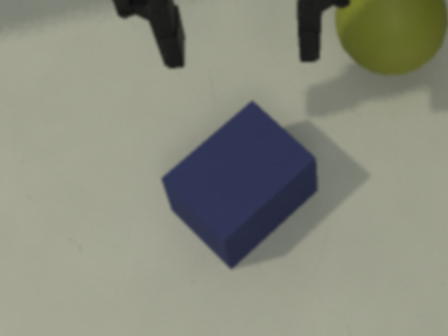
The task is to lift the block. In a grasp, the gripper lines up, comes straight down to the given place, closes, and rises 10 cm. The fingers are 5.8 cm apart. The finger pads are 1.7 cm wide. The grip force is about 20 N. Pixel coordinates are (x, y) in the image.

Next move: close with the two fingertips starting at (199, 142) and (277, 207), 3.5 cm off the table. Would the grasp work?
Yes
